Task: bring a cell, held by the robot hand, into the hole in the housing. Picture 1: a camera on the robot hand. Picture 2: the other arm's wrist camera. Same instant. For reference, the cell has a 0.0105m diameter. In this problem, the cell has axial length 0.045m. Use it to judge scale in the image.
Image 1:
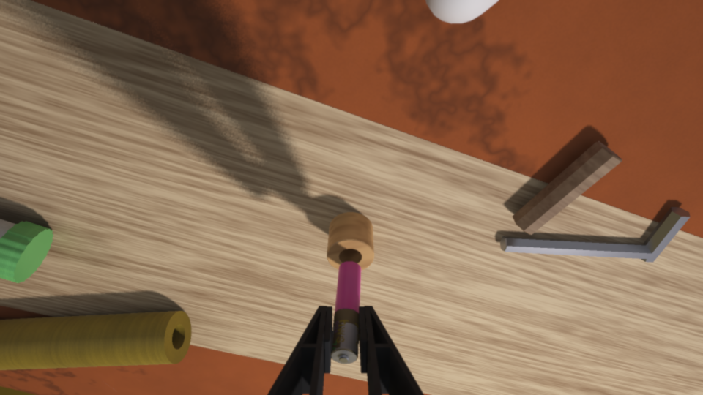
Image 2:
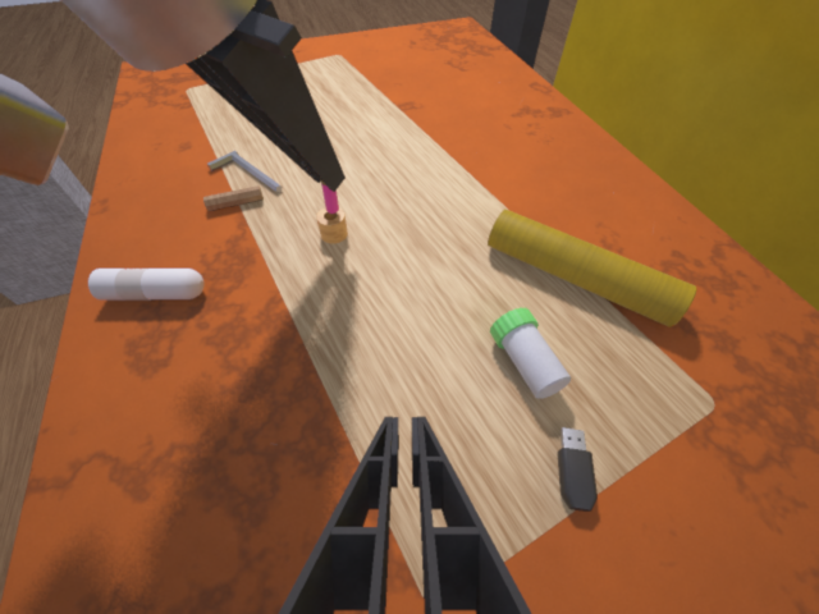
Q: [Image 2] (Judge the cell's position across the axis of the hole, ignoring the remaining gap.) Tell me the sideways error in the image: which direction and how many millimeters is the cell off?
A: Right, 2.6 mm
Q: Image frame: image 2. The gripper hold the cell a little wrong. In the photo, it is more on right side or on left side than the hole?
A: Right side
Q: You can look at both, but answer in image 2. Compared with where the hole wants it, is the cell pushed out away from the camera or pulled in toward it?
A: Pushed out
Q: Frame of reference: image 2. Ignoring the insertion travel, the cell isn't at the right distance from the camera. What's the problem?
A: It's too far from the camera.
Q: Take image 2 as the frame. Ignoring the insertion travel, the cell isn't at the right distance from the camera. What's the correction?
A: Bring it closer to the camera.
